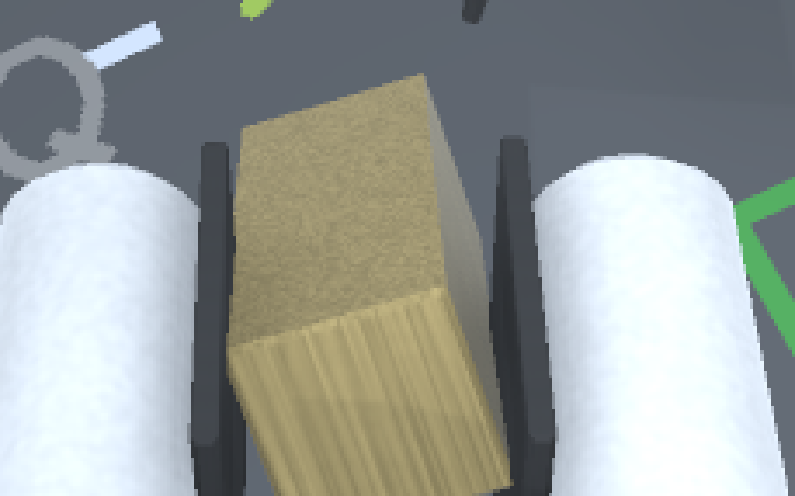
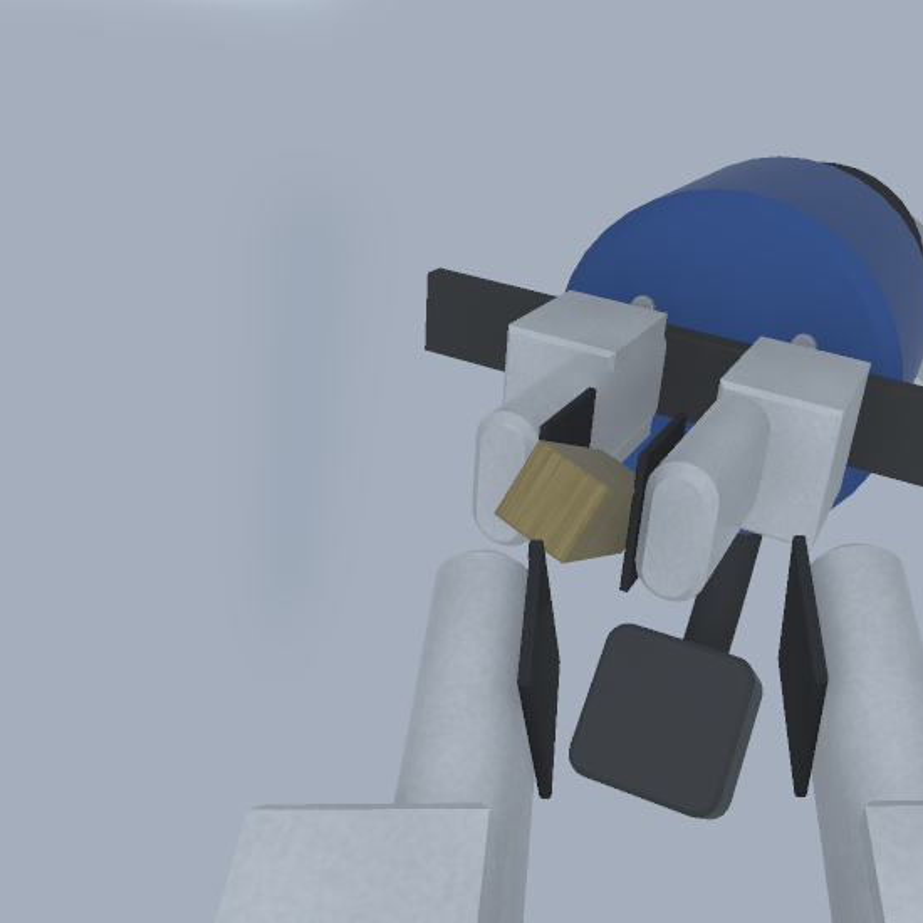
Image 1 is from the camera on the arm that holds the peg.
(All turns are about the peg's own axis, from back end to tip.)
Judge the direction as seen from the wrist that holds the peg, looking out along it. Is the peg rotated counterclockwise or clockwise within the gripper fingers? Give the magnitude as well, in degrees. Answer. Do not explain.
counterclockwise, 17°
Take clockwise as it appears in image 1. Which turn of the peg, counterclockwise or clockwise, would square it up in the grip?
clockwise
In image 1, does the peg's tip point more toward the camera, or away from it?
away
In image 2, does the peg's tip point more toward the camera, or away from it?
toward
